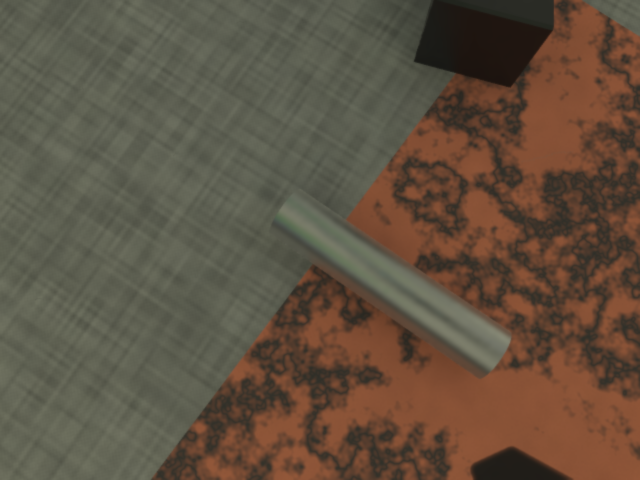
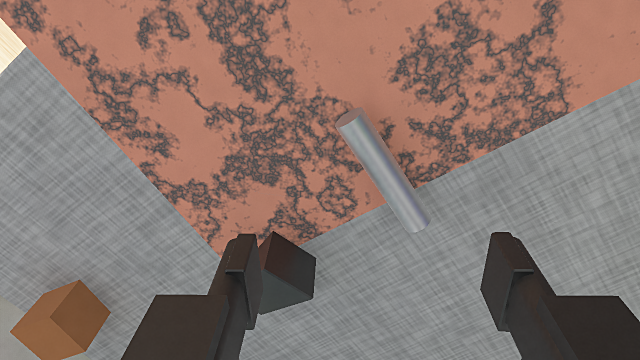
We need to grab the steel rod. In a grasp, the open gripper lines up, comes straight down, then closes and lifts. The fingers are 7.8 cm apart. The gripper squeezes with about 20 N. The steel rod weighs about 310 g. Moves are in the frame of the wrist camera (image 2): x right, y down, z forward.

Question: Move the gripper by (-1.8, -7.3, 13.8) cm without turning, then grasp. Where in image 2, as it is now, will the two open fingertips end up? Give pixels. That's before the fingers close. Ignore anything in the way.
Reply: (263, 116) and (376, 114)

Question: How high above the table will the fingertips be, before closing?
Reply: 0.9 cm

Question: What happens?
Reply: A finger hits the steel rod on the way in.

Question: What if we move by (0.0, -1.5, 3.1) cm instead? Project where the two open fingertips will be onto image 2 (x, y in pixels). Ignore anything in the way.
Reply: (270, 213) and (454, 211)

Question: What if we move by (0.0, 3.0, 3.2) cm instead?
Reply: (271, 317) and (454, 318)
